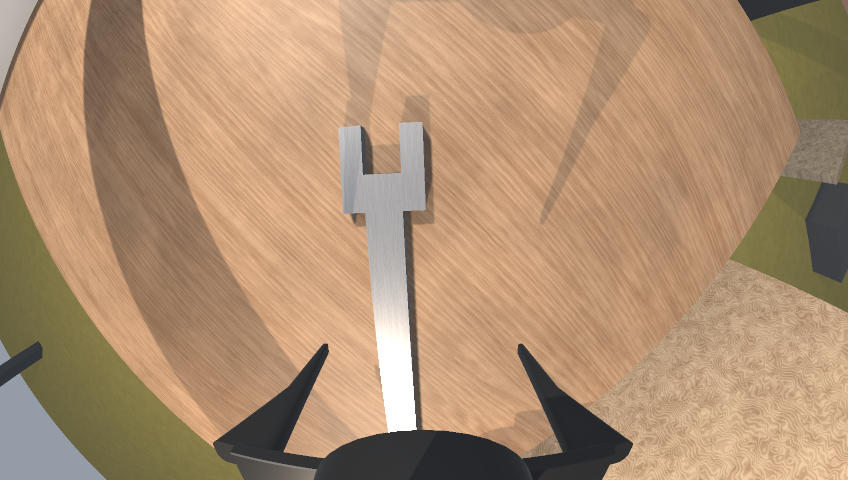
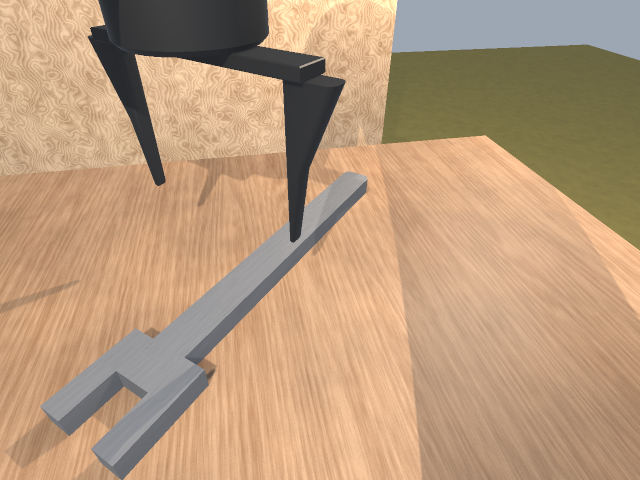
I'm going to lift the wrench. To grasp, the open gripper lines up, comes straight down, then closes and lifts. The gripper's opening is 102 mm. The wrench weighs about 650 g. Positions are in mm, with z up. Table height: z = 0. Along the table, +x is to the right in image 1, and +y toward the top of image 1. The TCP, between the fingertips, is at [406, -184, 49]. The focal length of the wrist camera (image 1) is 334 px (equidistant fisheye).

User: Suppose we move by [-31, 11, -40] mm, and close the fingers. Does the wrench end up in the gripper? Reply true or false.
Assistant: true
